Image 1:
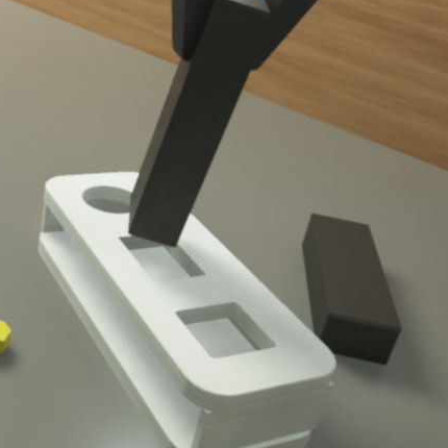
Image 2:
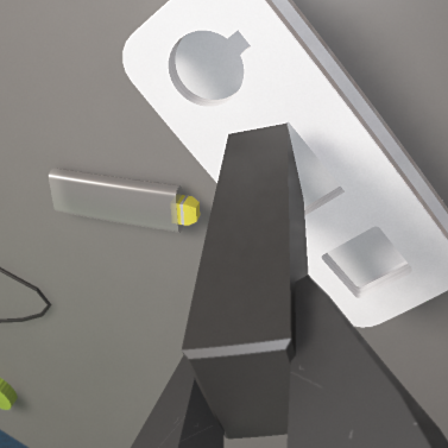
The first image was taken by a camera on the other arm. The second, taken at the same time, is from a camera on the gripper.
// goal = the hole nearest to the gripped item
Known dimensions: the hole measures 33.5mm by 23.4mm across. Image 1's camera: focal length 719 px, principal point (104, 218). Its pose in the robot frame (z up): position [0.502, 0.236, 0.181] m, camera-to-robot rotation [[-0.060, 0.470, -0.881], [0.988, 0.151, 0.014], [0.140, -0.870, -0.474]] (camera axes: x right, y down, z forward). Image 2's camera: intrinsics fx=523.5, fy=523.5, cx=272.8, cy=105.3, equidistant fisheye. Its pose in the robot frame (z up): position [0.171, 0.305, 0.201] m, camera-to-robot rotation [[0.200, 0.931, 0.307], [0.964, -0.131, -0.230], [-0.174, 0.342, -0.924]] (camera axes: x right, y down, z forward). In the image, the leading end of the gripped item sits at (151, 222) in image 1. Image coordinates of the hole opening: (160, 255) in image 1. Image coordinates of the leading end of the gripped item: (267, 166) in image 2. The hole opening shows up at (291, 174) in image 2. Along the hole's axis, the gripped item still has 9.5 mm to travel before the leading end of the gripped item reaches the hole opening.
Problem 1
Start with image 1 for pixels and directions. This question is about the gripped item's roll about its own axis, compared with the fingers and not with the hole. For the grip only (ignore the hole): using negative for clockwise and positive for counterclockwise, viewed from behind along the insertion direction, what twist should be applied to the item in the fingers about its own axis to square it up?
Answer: 26°

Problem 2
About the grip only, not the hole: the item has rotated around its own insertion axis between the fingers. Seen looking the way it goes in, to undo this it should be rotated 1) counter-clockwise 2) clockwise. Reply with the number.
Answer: 1

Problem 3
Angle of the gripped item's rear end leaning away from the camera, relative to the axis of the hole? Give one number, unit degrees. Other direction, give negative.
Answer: -2

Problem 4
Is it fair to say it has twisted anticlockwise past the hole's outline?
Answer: No

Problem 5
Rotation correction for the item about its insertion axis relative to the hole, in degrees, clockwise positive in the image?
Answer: -27

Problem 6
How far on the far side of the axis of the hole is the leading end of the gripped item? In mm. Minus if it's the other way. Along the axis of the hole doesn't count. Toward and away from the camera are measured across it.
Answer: 8.0

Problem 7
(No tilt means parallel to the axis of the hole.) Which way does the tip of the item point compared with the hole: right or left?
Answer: Left
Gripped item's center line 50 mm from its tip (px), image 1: (194, 113)
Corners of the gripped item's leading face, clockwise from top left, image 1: (132, 200), (171, 211), (172, 247), (129, 234)
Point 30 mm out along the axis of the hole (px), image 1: (174, 189)
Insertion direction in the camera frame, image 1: [-0.14, 0.87, 0.47]
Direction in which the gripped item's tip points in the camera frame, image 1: [-0.28, 0.81, 0.51]
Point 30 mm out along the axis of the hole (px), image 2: (277, 218)
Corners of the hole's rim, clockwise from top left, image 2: (238, 155), (288, 121), (345, 191), (294, 221)
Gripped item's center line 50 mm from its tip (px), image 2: (262, 256)
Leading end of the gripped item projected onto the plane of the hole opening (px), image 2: (272, 154)
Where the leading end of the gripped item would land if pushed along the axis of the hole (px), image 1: (147, 242)

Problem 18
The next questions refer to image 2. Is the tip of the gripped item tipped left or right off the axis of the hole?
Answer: Left

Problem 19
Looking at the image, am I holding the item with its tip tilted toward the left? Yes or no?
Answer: Yes

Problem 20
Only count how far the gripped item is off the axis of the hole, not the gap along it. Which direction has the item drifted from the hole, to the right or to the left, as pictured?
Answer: It has drifted to the left.

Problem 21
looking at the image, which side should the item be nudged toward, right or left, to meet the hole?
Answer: right

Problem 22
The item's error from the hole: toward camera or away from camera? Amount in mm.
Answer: Toward camera, 4.9 mm.

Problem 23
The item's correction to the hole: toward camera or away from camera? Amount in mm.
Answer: Away from camera, 4.9 mm.
